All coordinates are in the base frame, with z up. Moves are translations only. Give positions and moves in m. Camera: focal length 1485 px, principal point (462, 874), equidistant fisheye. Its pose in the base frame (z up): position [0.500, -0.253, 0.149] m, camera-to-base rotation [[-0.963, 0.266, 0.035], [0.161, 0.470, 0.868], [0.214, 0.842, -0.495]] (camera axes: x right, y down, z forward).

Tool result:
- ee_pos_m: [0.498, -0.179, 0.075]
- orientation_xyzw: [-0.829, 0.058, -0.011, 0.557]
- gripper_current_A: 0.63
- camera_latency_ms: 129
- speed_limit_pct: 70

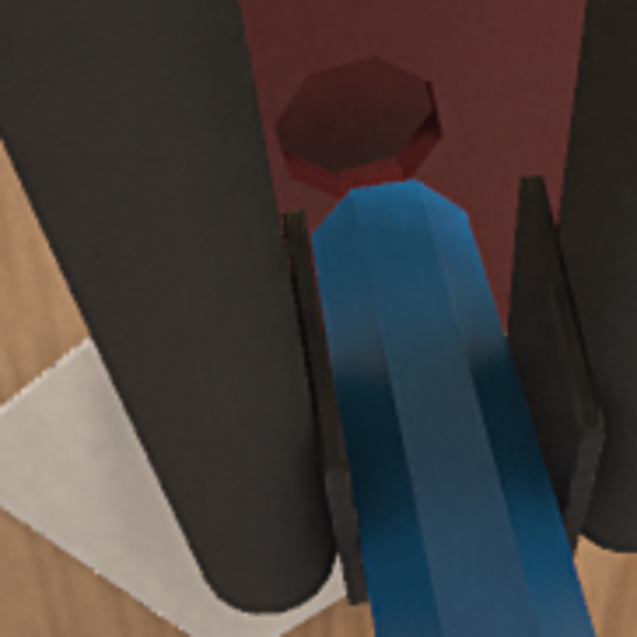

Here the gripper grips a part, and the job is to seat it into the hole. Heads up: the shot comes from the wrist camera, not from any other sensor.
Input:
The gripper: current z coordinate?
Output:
0.075
